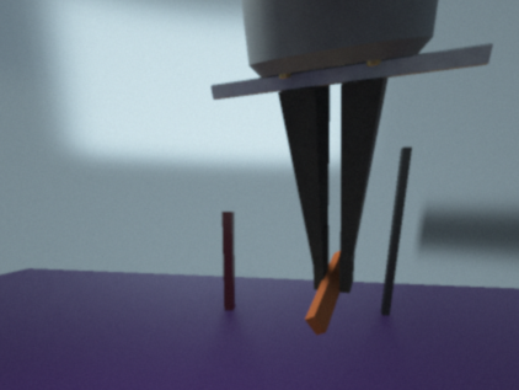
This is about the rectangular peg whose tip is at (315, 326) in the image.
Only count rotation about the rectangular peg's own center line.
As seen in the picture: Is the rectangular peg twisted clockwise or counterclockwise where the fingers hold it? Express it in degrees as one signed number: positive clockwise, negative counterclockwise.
-32
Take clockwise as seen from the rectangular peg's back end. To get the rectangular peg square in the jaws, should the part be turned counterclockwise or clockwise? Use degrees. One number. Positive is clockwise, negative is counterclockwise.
-32
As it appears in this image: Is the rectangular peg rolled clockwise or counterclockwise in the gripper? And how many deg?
Counterclockwise, 32 degrees
